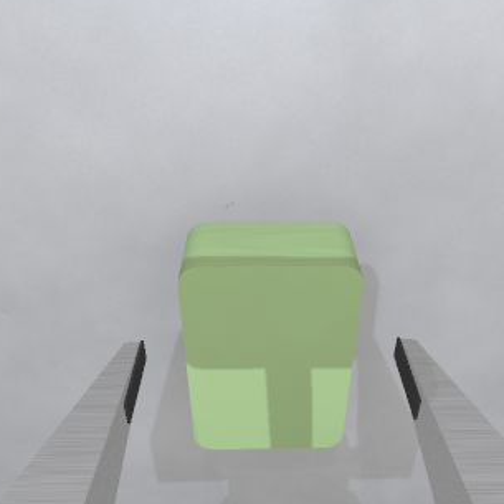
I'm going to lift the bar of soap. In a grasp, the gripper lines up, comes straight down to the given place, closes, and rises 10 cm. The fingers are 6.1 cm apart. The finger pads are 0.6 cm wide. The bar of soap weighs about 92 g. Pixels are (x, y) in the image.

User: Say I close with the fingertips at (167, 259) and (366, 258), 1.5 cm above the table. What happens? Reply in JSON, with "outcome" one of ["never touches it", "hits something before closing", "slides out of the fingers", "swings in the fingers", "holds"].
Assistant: {"outcome": "holds"}
